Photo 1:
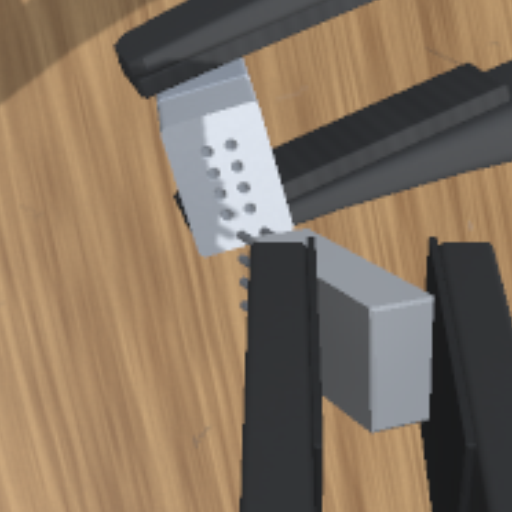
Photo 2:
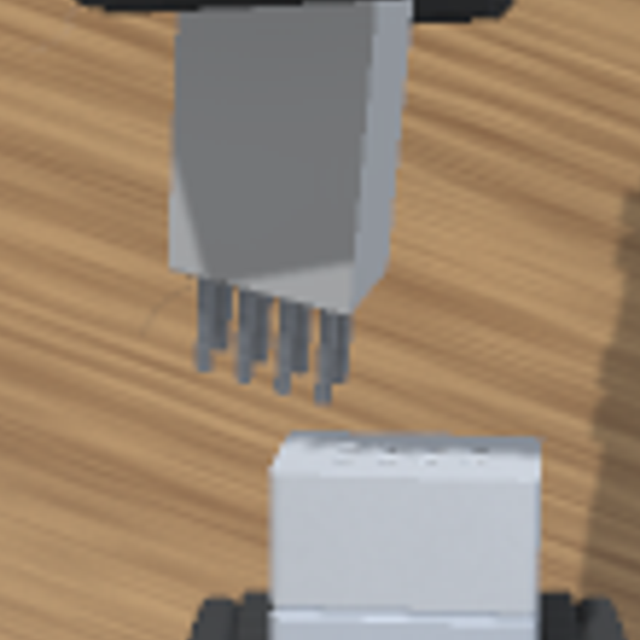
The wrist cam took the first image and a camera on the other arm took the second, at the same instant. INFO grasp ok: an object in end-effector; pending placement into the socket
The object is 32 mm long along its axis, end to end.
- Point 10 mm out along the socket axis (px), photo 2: (412, 289)
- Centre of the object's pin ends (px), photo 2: (271, 374)
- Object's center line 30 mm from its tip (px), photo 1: (390, 357)
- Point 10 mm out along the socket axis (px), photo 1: (237, 221)
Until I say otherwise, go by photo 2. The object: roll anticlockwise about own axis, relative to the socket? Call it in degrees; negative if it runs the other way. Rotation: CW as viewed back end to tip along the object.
-15
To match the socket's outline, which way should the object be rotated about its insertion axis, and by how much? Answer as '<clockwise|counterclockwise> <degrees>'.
counterclockwise 15
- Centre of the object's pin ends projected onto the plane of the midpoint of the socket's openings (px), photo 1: (249, 248)
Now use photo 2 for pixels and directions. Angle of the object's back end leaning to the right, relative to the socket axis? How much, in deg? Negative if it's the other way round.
+4
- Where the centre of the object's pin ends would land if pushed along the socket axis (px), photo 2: (271, 451)
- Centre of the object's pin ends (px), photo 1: (254, 268)
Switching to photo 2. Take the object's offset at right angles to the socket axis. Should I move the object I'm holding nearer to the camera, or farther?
I should move it nearer.
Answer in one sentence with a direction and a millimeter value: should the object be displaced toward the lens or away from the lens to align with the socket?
It should be displaced 0.8 mm toward the lens.
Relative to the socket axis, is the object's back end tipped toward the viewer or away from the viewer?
Toward
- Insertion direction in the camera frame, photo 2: [-0.01, 0.97, 0.23]
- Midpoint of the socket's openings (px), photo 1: (228, 181)
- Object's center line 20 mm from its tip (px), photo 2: (292, 62)
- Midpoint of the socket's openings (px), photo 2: (410, 455)
